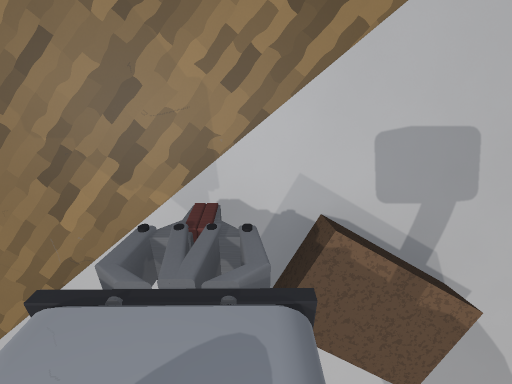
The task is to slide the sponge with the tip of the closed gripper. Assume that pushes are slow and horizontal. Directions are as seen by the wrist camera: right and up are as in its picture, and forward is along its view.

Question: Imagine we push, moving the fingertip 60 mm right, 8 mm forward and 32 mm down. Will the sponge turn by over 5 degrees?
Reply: No

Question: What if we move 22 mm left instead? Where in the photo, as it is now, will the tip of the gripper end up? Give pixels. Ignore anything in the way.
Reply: [167, 222]

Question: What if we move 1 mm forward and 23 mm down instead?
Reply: [208, 264]
